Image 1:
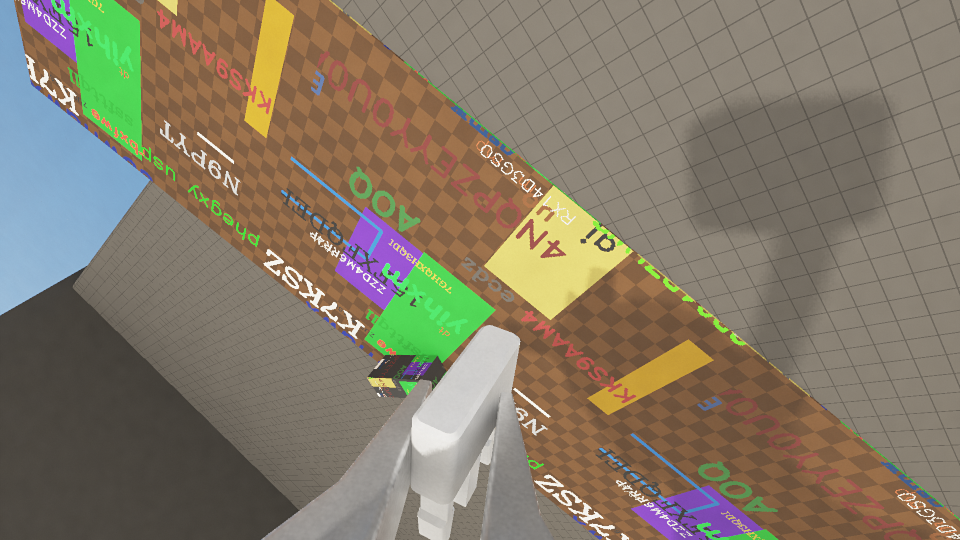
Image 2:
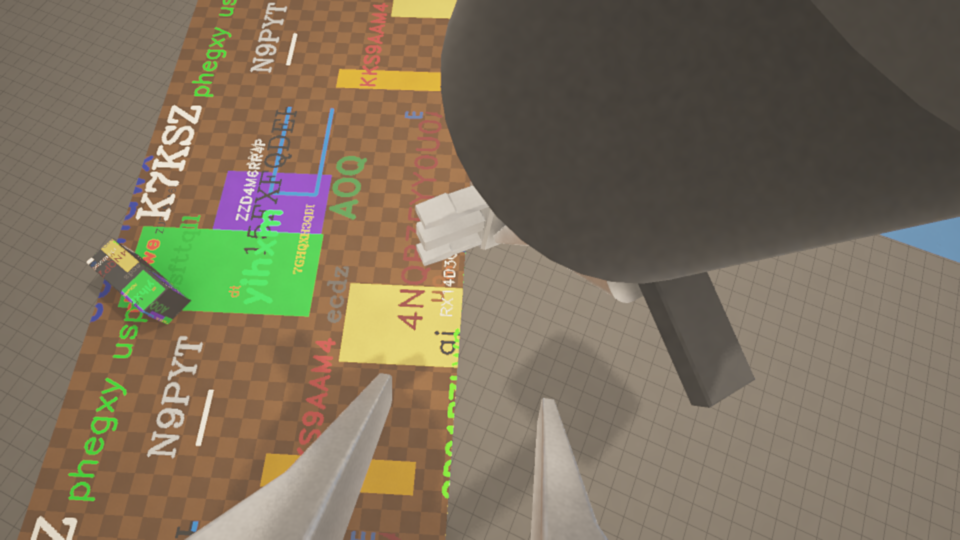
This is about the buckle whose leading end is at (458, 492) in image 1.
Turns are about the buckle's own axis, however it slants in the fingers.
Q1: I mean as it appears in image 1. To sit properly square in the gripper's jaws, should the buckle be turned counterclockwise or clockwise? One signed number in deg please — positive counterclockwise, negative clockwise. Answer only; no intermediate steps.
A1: +17
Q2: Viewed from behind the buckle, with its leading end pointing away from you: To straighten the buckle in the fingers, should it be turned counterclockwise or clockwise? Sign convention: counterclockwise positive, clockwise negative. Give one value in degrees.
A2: +17
